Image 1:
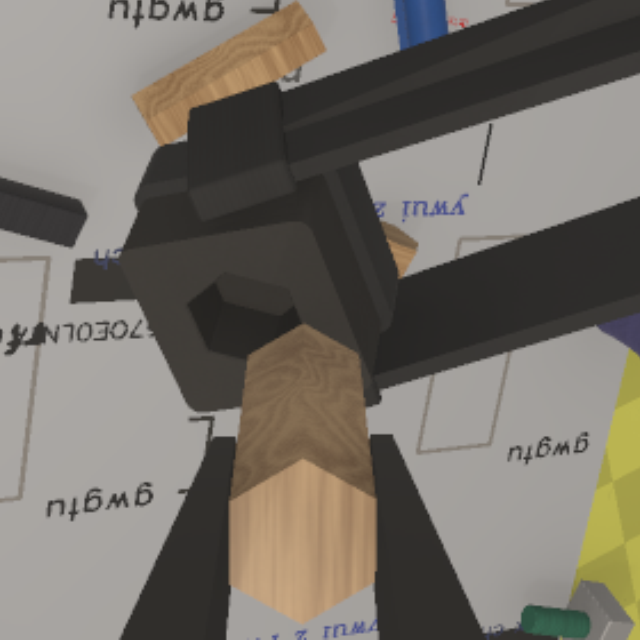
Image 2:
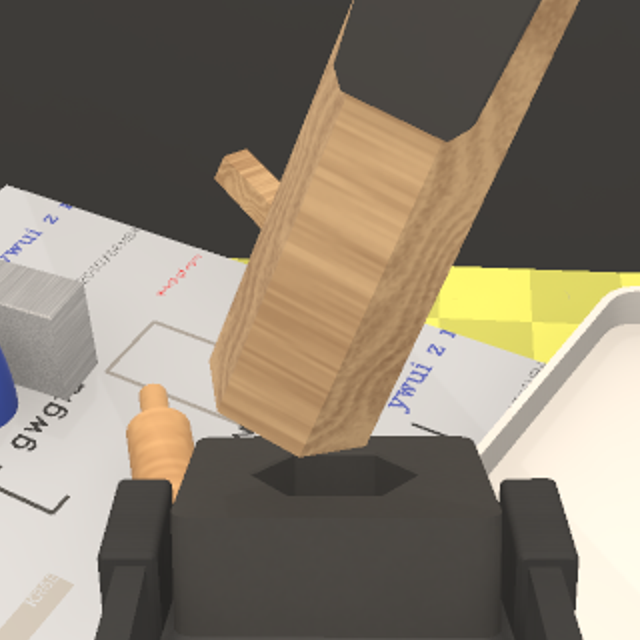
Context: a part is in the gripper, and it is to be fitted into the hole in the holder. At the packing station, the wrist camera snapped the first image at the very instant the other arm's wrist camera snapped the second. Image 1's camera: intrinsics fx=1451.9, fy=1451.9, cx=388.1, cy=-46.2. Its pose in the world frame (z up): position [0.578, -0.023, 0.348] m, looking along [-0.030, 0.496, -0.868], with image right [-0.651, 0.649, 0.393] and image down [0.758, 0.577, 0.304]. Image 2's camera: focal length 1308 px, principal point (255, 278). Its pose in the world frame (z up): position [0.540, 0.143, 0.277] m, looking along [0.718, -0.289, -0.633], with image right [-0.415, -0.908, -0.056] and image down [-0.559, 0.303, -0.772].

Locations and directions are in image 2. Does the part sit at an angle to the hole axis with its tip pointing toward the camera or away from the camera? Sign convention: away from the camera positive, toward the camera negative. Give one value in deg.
18

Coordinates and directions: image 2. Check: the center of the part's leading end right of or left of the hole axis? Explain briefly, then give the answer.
Tip at (286, 402), hole at (334, 472)
Gap along the axis ≈ 10.0 mm
Pushed straight in, it lands at (287, 499)
Its miss has a component of 47.1 px left
Scale that way ≈ 9.6 px/mm
Offset = 47.1 / 9.6 = 4.9 mm
Final answer: Left

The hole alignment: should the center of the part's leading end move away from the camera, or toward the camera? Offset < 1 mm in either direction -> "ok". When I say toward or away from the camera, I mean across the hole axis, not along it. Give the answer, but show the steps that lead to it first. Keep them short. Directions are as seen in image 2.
Image 2: tip at (286, 402), hole at (334, 472)
Image 1: tip at (303, 386), hole at (246, 321)
Let g be the gap along the axis, d the offset away from image 2's camera, and s the offset to the right in image 2
s ≈ -4.9 mm
In image 2 it looks 6.9 mm out along the axis: 0.96 g + 0.29 d + 0.01 s = 6.9
In image 1 it looks 10.3 mm across the axis (right is positive): -0.84 d - 0.55 s = 10.3
Solving: g = 10.0 mm, d = -9.1 mm
Final answer: Away

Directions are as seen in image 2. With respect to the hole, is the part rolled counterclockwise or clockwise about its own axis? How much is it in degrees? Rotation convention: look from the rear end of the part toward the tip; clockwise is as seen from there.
Clockwise, 17 degrees

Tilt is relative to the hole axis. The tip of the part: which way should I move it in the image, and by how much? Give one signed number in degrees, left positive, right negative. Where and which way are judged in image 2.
-22°

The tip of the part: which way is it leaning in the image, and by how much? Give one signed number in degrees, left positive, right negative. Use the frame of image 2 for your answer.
22°
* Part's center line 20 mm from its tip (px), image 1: (303, 438)
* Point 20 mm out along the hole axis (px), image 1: (216, 423)
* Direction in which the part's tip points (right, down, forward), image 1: [-0.06, -0.04, 1.00]
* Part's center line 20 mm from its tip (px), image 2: (361, 231)
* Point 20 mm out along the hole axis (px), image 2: (332, 289)
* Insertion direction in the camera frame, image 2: [0.02, 0.99, 0.14]
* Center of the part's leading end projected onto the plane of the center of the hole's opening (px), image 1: (315, 336)

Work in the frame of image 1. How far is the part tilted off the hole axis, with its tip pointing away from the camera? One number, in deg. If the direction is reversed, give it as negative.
28

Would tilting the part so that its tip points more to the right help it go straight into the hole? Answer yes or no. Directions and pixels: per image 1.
yes

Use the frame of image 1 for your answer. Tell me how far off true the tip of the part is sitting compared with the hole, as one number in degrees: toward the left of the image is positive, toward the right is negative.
3°
